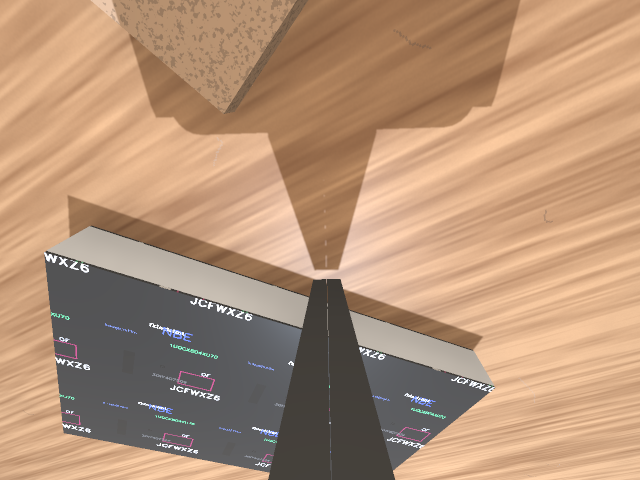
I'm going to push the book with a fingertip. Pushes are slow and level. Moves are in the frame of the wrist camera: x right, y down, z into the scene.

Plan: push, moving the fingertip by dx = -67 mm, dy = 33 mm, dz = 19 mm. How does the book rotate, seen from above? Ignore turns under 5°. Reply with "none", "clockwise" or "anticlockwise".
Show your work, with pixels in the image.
The push goes from (327, 291) to (193, 349).
In the image, it goes mostly left.
The center of mass is at (264, 392). Projected to the push's height, it's at (263, 397).
The push's line passes above the center of mass.
Pushing left, above the center of mass, turns it counterclockwise.
Answer: anticlockwise
